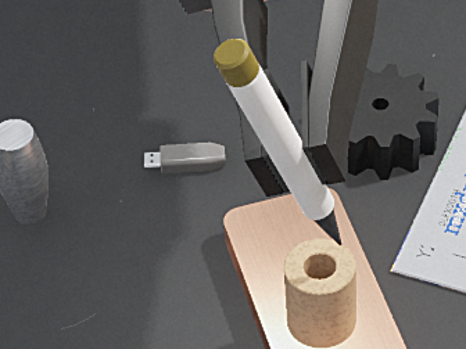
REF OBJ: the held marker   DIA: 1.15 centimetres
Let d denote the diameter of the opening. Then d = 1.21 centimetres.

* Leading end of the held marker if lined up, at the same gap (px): (319, 243)
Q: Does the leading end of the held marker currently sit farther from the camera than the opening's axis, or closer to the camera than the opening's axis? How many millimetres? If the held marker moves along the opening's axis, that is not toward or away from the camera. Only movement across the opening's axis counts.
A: Closer, 0.6 mm
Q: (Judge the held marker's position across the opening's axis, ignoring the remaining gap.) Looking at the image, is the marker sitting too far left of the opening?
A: No
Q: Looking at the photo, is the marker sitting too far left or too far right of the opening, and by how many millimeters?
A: Too far right, 7.5 mm
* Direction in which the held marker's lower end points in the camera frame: [0.33, 0.50, 0.80]
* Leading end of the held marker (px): (340, 244)
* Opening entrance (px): (319, 265)
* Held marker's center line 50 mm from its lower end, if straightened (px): (339, 147)
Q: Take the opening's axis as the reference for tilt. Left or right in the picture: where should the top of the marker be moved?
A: Right
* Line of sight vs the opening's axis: 39°
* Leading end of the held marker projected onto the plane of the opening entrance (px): (340, 266)
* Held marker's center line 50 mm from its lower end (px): (296, 166)
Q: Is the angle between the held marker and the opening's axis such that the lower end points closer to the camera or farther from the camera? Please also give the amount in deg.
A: Farther, 7°
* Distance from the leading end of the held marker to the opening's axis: 7.6 mm
